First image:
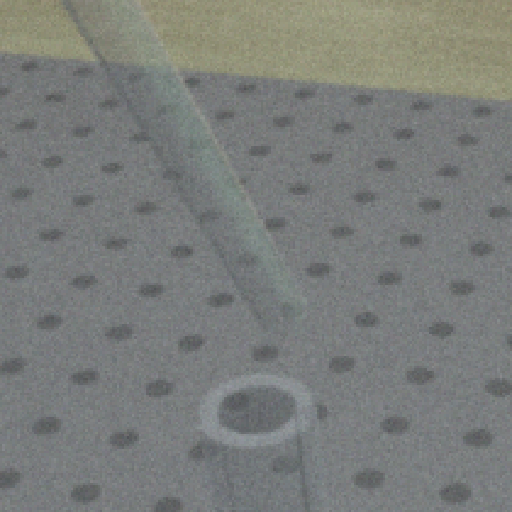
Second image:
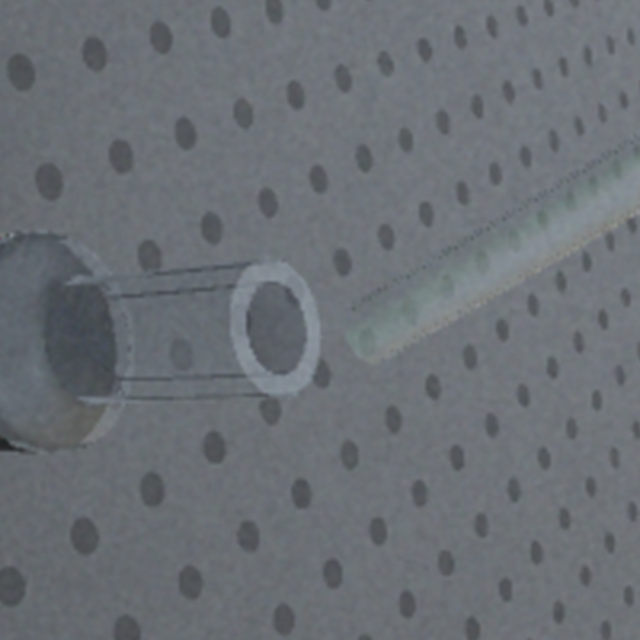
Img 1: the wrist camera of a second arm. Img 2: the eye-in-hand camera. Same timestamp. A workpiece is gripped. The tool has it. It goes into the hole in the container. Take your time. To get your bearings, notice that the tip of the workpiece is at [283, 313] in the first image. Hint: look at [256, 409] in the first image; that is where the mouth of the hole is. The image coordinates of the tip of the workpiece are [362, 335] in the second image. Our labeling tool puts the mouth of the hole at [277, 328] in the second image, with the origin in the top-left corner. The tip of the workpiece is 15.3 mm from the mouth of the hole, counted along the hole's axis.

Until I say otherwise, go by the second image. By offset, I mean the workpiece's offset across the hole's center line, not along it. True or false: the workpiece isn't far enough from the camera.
True
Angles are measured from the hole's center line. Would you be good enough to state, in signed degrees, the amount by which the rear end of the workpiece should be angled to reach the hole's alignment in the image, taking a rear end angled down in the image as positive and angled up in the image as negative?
+21°
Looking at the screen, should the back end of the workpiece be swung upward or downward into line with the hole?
downward
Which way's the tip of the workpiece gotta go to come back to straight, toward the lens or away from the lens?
Away
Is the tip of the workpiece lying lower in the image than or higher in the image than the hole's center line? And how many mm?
Lower, 1.4 mm
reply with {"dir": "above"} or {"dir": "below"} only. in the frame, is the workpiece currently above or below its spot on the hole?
{"dir": "below"}
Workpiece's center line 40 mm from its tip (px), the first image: [127, 46]
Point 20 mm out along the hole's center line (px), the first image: [237, 273]
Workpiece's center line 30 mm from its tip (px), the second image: [609, 190]
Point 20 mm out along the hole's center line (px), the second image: [427, 315]
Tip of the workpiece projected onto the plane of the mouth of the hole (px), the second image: [248, 344]
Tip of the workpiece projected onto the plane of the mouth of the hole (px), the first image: [295, 416]
